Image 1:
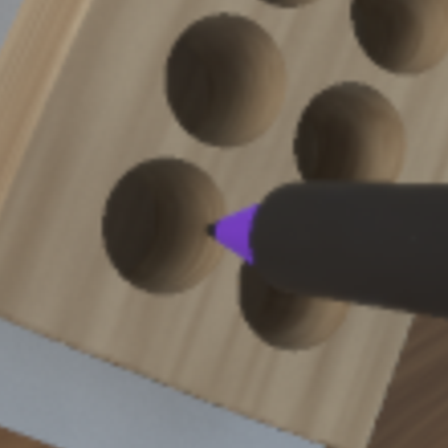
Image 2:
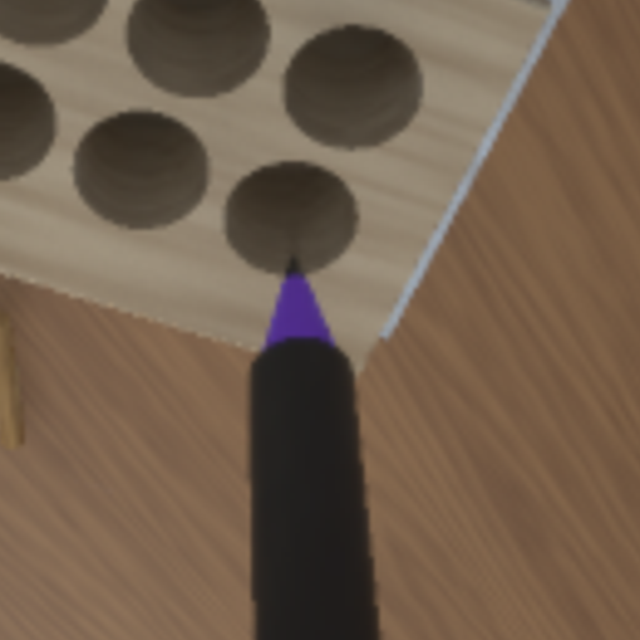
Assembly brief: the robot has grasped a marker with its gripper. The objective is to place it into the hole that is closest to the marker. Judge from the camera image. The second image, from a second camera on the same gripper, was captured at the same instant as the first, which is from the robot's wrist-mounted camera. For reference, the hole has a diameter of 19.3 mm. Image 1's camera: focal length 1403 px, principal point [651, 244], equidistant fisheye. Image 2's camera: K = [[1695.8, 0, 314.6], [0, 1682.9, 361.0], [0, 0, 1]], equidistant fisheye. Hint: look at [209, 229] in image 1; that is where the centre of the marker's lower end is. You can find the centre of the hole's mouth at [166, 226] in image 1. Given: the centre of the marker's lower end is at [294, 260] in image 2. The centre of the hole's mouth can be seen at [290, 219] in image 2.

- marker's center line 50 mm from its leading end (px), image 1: [400, 246]
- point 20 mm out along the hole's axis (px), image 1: [222, 231]
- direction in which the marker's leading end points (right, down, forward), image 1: [-0.65, -0.04, 0.76]
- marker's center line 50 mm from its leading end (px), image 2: [308, 500]
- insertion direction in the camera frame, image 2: [-0.04, -0.59, 0.81]
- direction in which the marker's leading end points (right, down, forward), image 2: [-0.04, -0.59, 0.81]
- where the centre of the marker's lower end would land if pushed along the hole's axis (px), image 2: [291, 212]
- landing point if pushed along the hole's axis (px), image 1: [174, 226]
